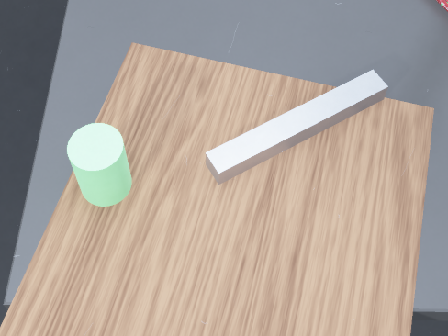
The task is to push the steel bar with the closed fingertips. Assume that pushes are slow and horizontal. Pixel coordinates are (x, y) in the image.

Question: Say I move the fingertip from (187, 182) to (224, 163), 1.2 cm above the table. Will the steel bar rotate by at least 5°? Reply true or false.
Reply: false
